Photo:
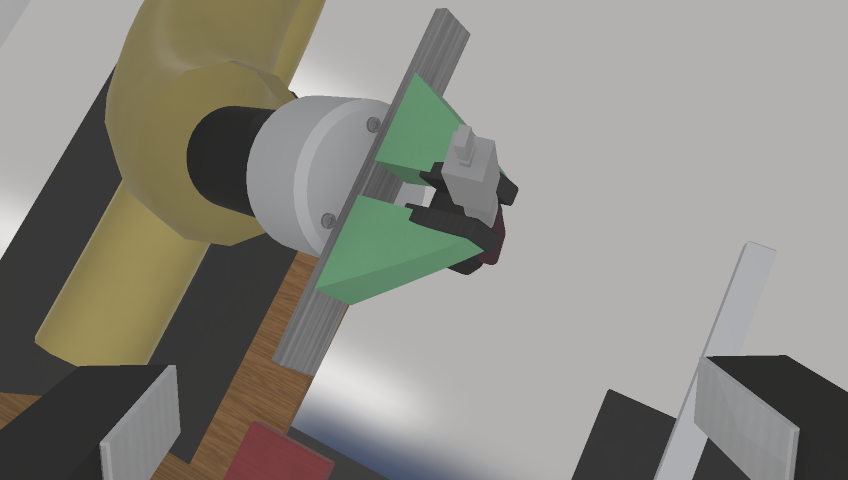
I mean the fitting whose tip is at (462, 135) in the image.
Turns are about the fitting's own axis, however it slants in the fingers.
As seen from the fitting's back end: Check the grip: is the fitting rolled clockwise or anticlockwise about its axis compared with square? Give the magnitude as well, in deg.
clockwise, 7 deg
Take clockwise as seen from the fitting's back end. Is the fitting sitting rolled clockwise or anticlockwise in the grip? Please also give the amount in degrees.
clockwise, 7 deg
